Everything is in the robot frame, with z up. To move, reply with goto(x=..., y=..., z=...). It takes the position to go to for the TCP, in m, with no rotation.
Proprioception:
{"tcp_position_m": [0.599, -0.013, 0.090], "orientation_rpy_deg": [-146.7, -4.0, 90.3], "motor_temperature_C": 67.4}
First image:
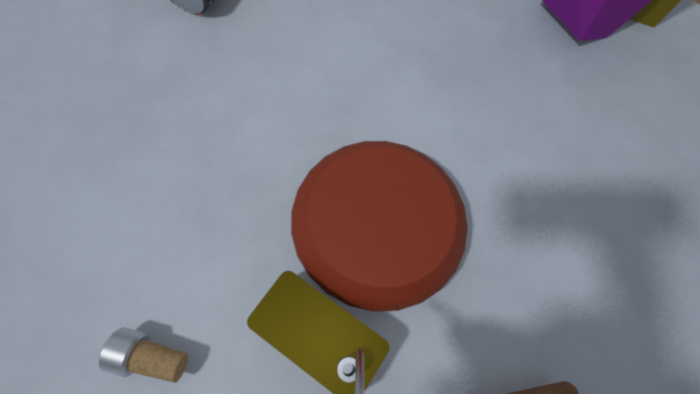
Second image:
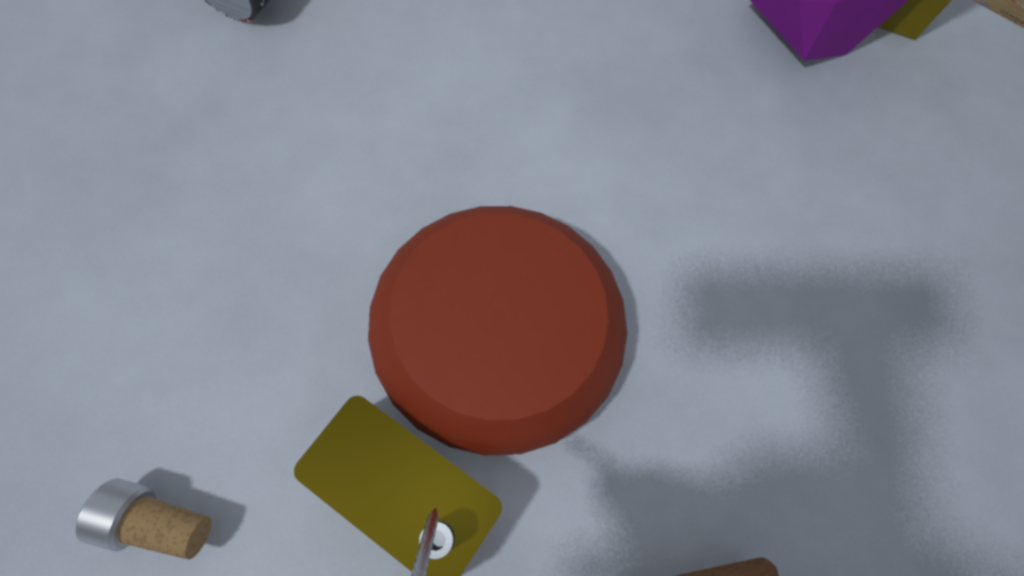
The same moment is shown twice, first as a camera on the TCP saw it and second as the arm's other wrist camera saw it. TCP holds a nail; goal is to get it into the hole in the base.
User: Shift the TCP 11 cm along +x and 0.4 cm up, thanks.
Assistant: goto(x=0.709, y=-0.013, z=0.094)
